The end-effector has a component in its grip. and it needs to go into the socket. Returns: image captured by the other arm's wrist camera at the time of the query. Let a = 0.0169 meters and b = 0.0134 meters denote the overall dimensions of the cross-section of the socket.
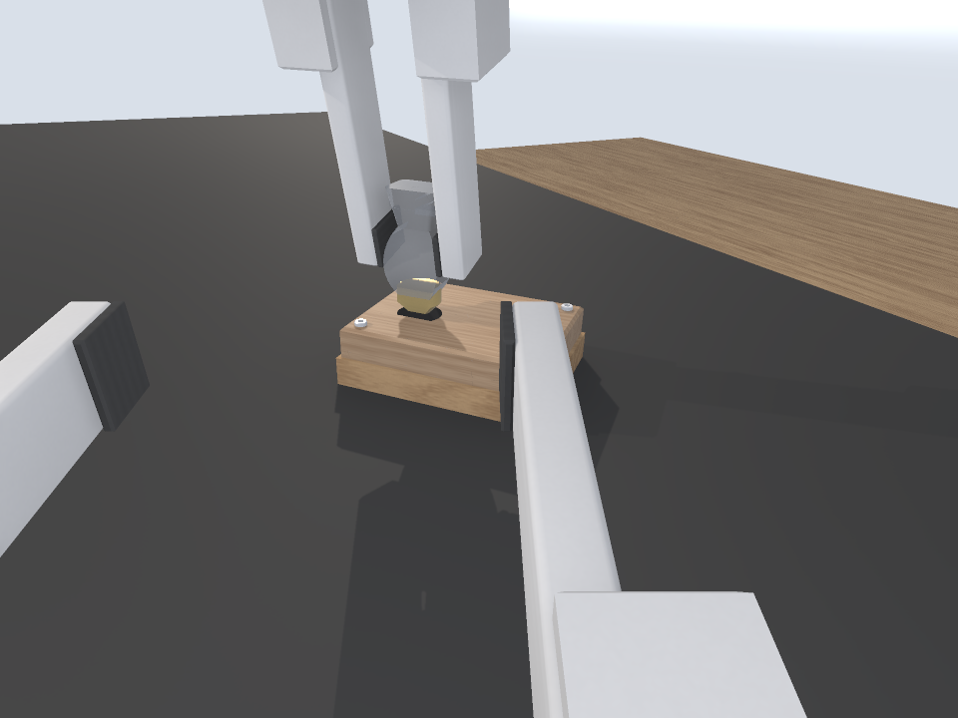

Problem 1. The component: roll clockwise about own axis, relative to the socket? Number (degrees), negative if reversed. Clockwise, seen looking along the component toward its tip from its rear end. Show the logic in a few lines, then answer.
Across its tip, its midline runs from [409, 308] to [429, 312]
Matched to the socket, that would run from [409, 308] to [429, 312]
So it's rolled about 0°
So: 0
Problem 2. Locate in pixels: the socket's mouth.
[419, 313]
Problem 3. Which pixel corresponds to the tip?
[419, 310]
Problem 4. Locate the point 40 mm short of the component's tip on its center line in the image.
[418, 203]
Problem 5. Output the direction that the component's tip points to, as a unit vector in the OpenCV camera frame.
[-0.03, 0.89, 0.46]
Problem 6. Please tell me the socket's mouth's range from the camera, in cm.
25.3 cm
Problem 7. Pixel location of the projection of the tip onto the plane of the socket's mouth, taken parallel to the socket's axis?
[419, 313]
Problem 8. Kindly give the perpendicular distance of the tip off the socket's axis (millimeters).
0.1 mm
